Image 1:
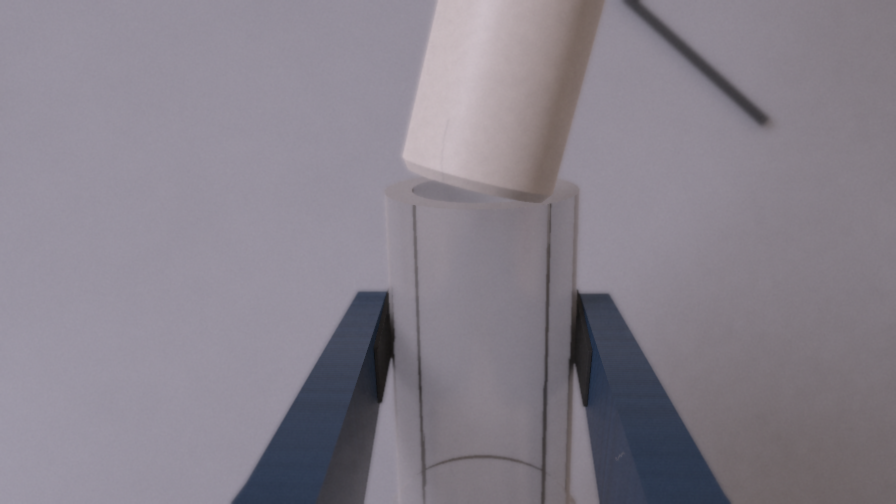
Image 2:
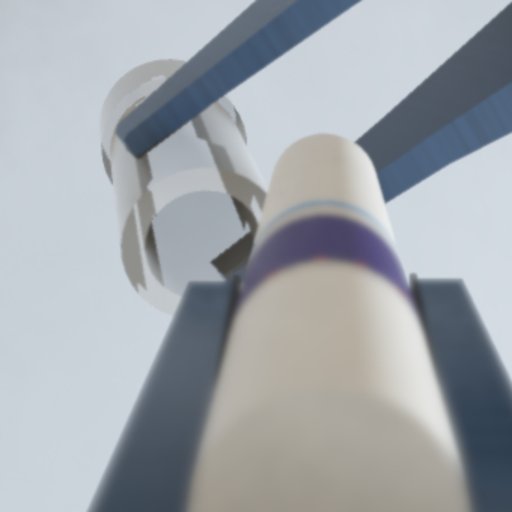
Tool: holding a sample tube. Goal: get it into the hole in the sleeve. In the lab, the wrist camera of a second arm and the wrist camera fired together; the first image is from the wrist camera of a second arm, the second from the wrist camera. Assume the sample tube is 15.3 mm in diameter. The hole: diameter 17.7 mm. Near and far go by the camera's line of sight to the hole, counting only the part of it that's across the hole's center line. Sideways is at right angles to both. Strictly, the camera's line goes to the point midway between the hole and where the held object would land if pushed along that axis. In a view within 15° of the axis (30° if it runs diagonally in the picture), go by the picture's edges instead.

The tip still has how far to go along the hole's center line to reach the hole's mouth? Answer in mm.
4.3 mm

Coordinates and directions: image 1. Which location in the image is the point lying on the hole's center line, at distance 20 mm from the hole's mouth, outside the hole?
(480, 23)

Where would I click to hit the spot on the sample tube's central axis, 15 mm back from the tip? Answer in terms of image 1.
(513, 31)

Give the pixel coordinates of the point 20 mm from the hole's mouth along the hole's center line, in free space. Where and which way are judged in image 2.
(221, 303)

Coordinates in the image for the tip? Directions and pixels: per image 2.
(323, 184)

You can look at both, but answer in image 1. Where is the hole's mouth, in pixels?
(481, 188)

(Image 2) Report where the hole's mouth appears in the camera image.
(204, 245)

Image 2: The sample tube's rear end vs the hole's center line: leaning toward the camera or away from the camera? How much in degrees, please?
toward, 13°

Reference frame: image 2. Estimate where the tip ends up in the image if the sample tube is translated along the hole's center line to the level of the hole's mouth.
(317, 174)

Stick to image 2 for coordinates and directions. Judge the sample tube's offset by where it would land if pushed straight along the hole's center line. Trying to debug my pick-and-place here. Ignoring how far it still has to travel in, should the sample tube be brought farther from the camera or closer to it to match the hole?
Farther

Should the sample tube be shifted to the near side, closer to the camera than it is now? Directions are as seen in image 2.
No

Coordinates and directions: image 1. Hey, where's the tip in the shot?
(475, 184)

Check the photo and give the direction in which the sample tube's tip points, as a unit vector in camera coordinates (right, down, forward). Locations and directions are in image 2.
[0.03, -0.22, 0.97]

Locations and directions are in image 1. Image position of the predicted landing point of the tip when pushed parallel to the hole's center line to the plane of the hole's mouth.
(475, 226)

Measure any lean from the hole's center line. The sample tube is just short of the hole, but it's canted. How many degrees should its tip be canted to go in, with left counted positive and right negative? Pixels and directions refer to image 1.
-15°

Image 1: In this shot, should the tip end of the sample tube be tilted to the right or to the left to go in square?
It should be tilted to the right.

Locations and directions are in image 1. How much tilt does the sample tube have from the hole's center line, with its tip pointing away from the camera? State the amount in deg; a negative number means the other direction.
-5
